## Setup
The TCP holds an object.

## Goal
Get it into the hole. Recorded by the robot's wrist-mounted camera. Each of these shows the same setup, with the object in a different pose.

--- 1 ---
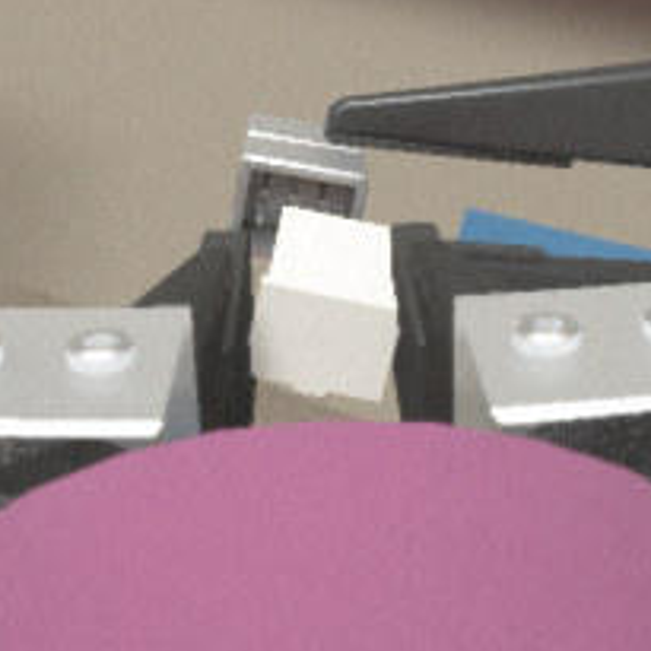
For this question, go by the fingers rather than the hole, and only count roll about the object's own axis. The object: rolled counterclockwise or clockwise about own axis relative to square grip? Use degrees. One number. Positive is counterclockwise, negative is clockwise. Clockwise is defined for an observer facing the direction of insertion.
-14

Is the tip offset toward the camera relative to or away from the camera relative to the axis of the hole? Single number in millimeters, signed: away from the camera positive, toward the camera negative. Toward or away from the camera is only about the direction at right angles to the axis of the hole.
2.0

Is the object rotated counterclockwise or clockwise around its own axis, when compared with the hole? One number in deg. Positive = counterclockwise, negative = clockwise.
-2

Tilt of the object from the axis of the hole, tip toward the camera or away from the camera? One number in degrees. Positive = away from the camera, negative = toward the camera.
0

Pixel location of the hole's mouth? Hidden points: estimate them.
(296, 216)

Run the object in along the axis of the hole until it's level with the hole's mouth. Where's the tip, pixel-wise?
(327, 229)

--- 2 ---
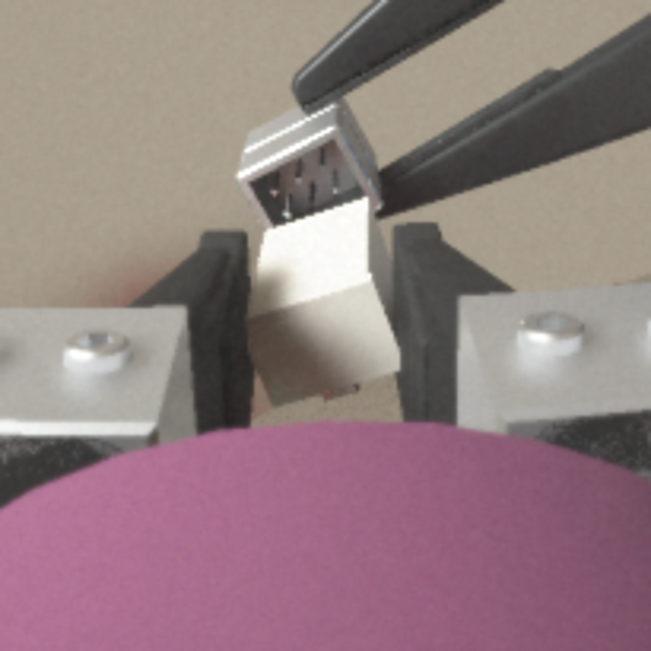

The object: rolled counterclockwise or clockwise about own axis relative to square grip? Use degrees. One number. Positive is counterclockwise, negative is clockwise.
18

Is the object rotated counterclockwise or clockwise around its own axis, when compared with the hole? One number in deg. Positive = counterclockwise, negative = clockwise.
-8

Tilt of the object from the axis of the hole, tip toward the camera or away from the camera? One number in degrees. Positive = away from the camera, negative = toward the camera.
-1

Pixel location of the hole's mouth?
(308, 192)

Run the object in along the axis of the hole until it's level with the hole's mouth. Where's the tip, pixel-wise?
(331, 193)

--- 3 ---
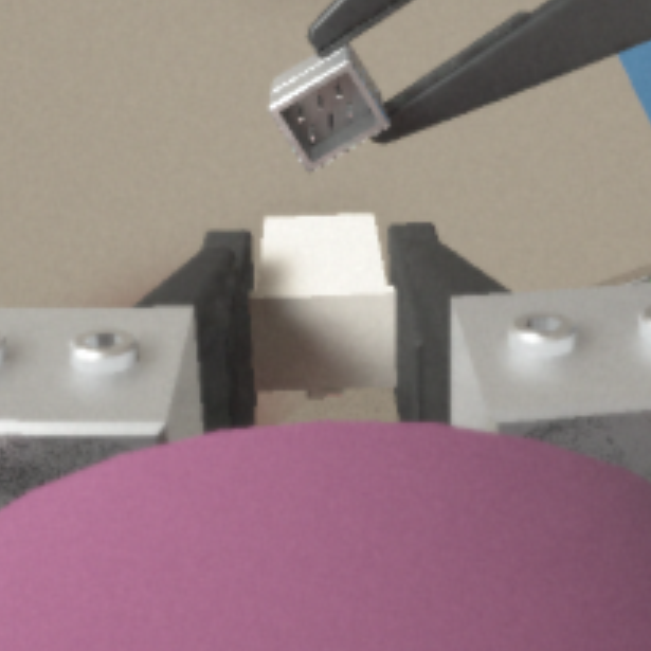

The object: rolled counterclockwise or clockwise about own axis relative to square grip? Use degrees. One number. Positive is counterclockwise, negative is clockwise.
0

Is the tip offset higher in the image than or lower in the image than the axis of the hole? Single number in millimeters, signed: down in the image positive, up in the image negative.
3.1

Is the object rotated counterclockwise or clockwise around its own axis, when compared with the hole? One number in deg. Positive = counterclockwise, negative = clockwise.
-29

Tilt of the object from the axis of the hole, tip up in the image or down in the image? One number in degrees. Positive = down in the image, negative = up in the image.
0

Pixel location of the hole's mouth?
(329, 117)

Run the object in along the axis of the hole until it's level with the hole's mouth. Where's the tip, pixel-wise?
(316, 133)

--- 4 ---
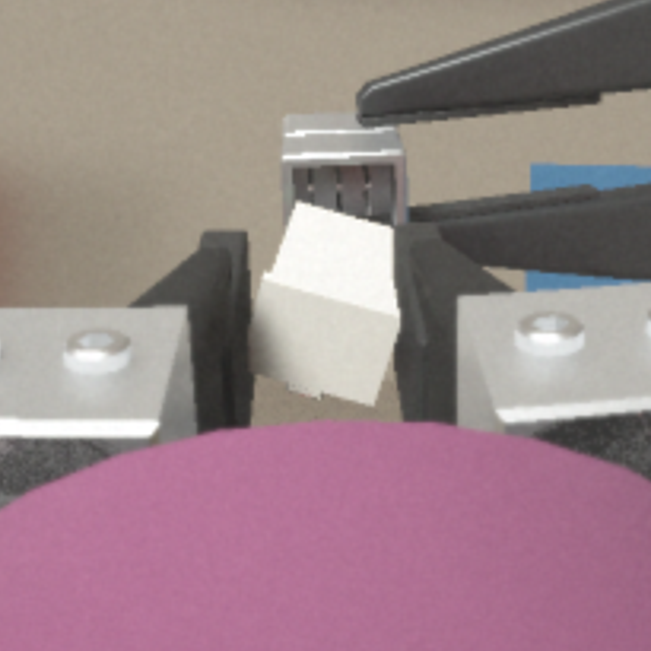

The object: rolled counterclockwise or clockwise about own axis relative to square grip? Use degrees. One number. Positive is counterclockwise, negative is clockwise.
-17

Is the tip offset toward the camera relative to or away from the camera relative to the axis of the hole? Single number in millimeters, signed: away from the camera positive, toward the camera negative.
1.6

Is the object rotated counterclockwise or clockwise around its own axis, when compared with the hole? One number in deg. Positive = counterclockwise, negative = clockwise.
-17

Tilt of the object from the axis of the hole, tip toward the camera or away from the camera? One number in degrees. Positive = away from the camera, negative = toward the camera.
0

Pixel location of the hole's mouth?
(345, 203)

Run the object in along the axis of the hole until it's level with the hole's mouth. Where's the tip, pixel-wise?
(335, 215)

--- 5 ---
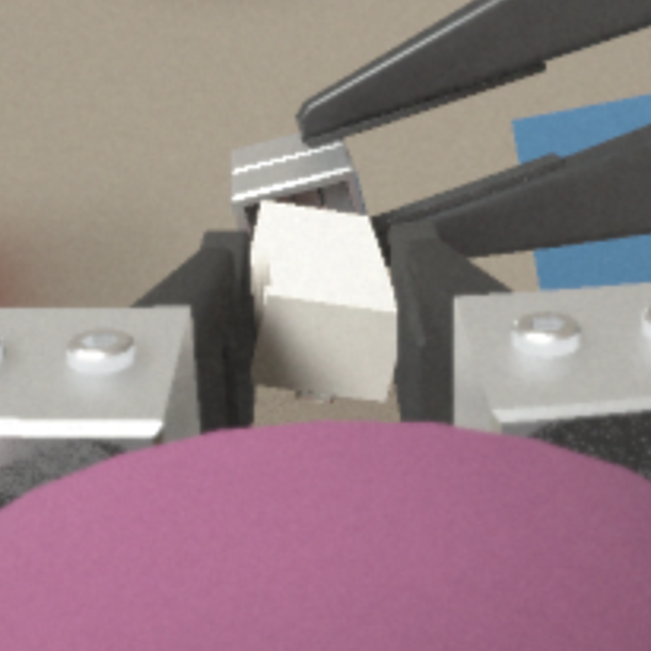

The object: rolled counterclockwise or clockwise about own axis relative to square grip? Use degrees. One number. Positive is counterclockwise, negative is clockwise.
-14

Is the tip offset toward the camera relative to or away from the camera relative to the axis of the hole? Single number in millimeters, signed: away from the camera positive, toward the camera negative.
-1.9

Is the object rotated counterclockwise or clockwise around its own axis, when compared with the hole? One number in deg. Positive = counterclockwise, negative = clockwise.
-25

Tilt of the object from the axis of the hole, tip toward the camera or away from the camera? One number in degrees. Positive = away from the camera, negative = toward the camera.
-4

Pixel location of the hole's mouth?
(305, 231)

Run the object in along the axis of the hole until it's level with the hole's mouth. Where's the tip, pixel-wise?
(301, 219)

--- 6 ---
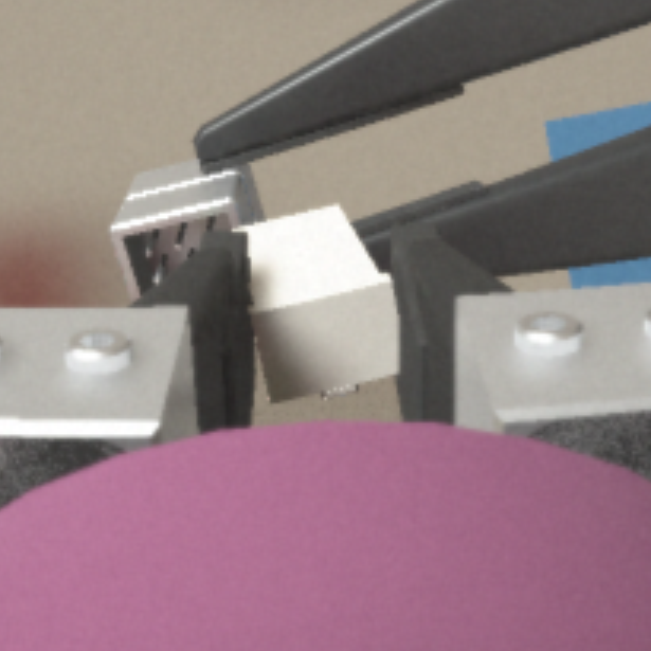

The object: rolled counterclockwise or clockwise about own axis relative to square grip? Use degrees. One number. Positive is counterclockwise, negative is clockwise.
9

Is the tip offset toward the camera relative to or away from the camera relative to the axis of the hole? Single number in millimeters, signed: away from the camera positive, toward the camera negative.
-5.0

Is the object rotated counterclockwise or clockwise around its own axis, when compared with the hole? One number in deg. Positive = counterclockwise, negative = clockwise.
-4

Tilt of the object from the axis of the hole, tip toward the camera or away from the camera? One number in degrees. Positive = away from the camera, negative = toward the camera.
1

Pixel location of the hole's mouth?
(185, 263)

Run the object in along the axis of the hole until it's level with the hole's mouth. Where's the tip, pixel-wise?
(293, 245)

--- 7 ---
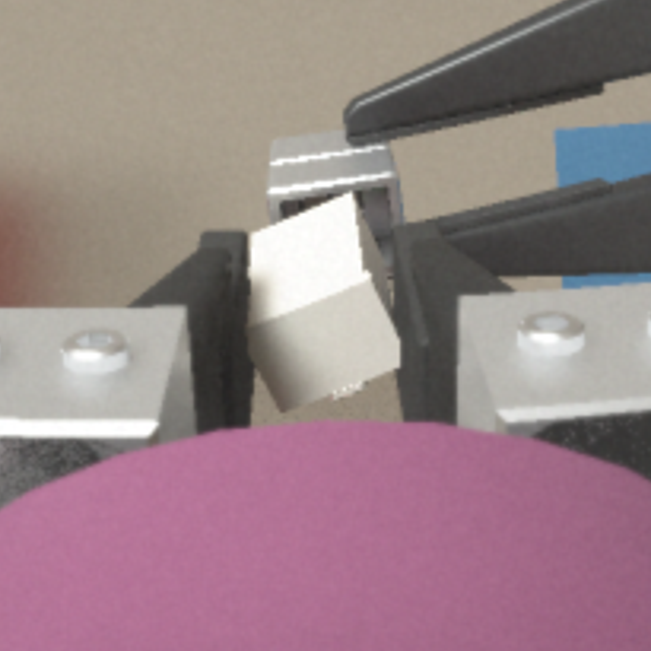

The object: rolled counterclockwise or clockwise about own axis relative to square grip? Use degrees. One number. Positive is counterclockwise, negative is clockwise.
22

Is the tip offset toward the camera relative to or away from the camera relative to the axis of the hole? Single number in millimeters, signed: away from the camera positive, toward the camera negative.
-0.2

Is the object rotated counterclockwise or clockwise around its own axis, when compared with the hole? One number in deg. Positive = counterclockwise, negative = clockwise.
16

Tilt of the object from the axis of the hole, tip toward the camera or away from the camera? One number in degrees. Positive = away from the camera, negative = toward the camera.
-2

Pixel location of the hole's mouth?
(339, 233)

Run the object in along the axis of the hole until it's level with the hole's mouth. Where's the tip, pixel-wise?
(318, 233)

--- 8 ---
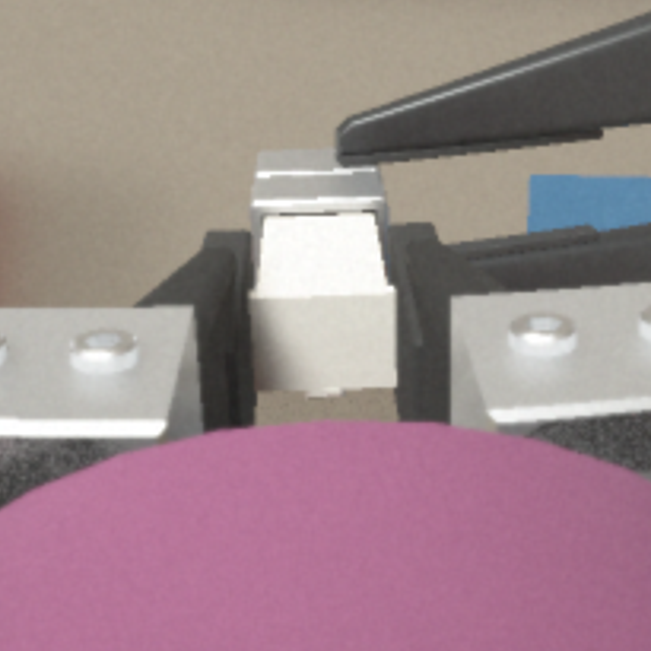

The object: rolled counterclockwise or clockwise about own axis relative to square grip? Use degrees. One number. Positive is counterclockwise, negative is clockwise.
0

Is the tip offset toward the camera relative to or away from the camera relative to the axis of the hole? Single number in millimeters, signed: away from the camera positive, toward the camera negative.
0.0

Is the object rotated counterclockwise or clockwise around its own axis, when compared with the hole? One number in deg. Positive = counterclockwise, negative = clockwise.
0

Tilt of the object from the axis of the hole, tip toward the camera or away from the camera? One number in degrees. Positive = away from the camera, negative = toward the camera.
0

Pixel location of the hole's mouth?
(320, 253)

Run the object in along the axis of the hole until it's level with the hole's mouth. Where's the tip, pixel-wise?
(320, 253)
